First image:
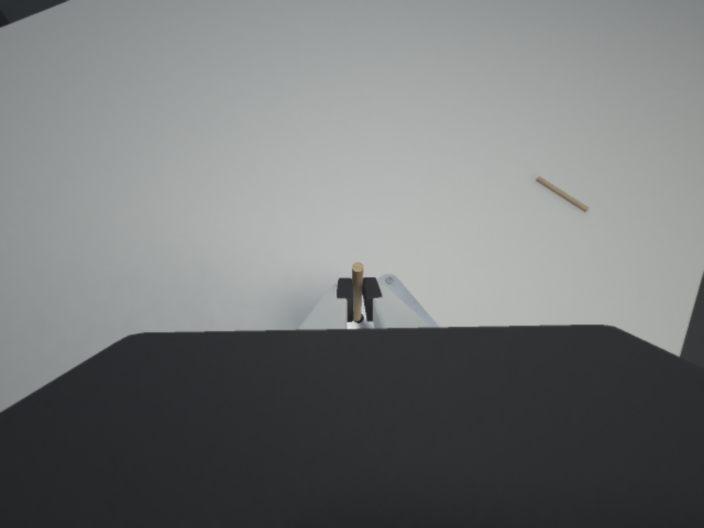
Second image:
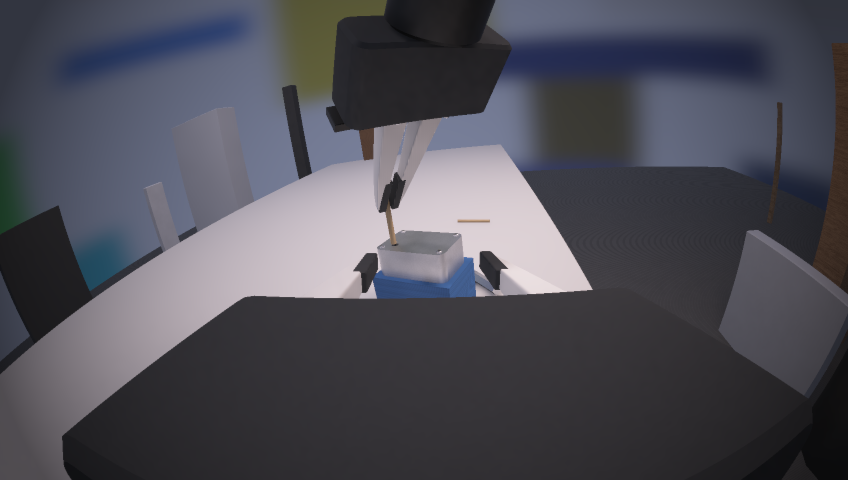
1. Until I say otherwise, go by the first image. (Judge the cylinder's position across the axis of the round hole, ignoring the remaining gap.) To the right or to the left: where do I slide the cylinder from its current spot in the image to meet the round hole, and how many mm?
To the right, 1 mm
